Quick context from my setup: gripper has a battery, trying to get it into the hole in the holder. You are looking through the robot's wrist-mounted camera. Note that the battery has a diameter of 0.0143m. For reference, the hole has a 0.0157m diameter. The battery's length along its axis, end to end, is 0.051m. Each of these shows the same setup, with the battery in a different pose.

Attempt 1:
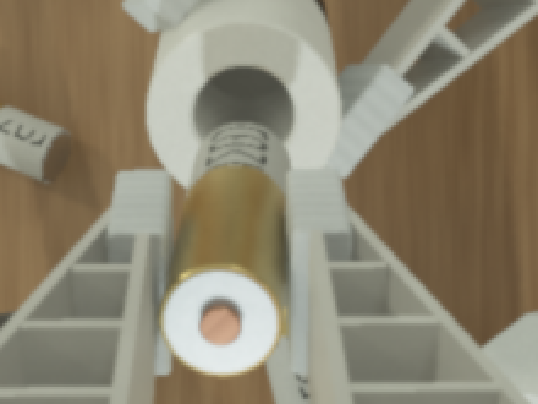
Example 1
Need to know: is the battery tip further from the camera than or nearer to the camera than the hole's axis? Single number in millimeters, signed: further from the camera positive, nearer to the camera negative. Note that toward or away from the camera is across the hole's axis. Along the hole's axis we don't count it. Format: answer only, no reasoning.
+3.2
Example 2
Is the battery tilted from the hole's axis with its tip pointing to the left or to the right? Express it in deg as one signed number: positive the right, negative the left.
+2.4
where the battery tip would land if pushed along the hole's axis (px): (243, 136)
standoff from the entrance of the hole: 13.7 mm

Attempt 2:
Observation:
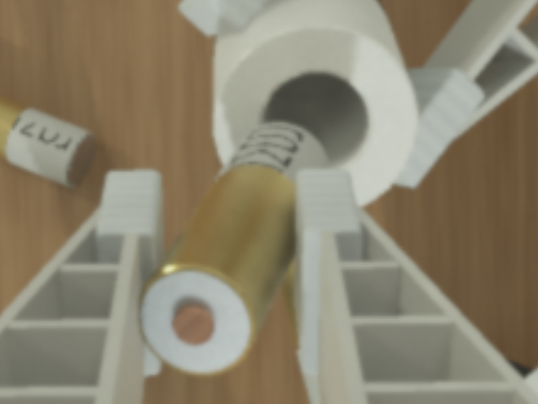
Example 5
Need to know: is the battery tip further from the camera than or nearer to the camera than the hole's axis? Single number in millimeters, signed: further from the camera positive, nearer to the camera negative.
+4.4
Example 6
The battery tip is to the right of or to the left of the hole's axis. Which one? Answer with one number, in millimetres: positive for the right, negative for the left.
-5.8
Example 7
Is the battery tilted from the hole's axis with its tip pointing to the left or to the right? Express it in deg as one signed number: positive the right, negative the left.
+13.4
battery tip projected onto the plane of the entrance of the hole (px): (280, 158)
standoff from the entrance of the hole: 3.9 mm

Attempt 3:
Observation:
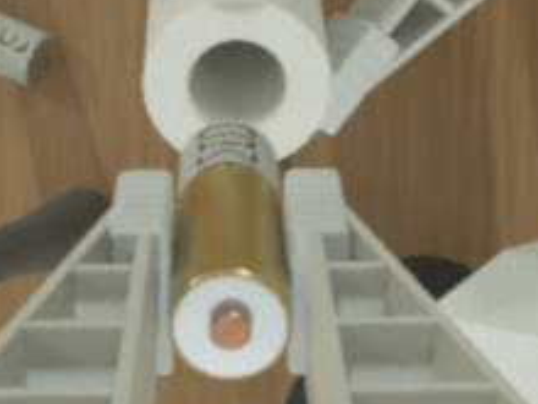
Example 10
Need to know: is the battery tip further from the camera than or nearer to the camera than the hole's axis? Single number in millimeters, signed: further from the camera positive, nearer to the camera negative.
+1.1
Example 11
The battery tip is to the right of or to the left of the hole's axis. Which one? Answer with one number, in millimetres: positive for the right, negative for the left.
-1.7
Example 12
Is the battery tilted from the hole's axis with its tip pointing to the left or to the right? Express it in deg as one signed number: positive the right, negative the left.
+0.2
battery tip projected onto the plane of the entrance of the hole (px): (227, 93)
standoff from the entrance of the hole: 23.4 mm

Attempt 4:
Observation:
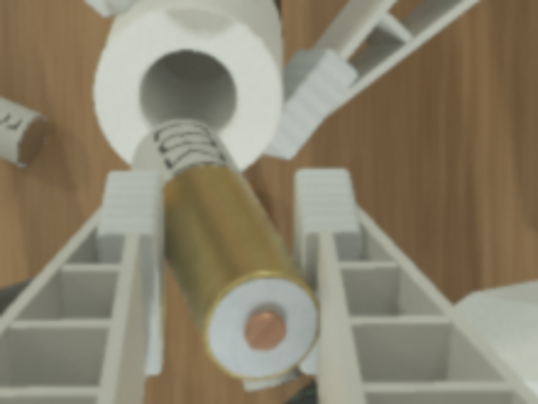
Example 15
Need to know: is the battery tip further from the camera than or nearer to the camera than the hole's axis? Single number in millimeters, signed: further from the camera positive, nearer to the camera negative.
+2.1
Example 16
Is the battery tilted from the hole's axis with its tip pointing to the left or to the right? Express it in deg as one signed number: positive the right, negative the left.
-14.6
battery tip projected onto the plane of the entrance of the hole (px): (188, 111)
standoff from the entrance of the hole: 23.3 mm

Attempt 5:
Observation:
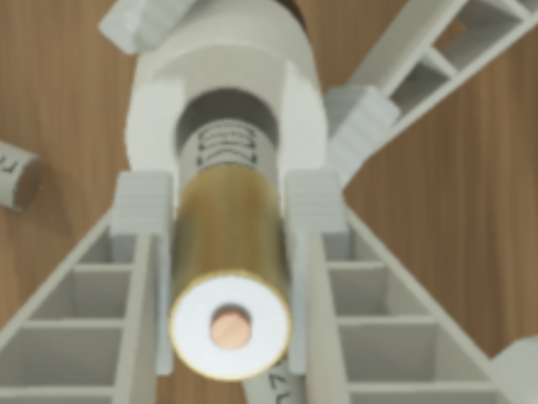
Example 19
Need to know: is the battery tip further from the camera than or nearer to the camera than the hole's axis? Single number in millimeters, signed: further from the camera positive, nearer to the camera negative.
+2.2
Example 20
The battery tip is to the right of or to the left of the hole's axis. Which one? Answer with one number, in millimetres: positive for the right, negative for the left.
+0.1
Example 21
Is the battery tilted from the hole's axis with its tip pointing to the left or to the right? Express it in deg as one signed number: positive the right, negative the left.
+0.2
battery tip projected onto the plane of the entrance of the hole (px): (228, 154)
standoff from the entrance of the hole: 4.9 mm
